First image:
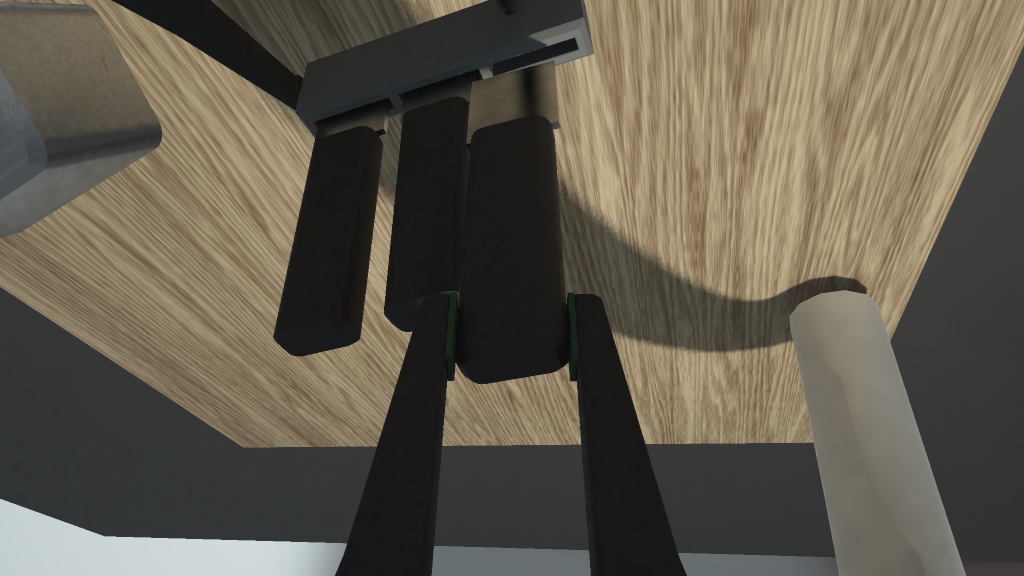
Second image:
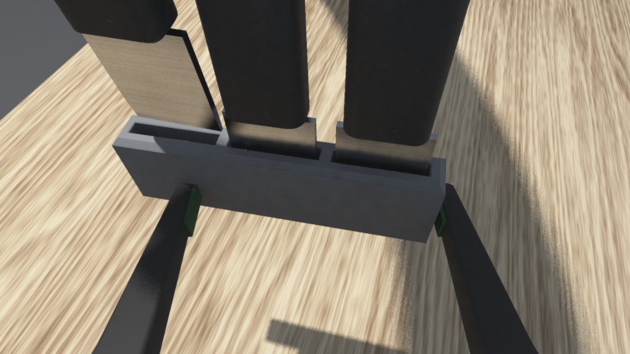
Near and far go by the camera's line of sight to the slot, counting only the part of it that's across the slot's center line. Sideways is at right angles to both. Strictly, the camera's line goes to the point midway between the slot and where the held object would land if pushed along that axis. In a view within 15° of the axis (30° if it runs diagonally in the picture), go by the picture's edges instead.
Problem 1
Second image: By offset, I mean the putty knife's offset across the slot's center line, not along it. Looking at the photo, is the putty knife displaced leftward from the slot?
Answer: No

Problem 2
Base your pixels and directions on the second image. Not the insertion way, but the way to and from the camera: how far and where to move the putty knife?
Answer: 6 mm farther from the camera

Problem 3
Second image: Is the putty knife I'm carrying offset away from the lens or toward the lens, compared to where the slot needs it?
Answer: It's offset toward the lens.

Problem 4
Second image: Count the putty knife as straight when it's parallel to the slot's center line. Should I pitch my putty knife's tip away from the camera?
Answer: No.

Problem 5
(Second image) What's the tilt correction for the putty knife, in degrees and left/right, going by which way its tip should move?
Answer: 4° left

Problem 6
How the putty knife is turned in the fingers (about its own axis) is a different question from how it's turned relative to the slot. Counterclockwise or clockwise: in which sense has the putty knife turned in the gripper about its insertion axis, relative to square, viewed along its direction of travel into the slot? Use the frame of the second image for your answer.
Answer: Counterclockwise

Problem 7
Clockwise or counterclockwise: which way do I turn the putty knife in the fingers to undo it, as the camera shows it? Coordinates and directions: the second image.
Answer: clockwise

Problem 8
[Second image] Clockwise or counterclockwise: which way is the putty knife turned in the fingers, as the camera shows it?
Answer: counterclockwise

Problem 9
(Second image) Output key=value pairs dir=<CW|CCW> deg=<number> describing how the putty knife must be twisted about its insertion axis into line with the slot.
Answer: dir=CCW deg=3

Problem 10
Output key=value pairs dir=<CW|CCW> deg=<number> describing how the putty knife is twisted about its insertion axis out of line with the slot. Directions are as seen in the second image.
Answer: dir=CW deg=3

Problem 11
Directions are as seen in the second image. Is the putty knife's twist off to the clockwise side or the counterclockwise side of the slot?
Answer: clockwise
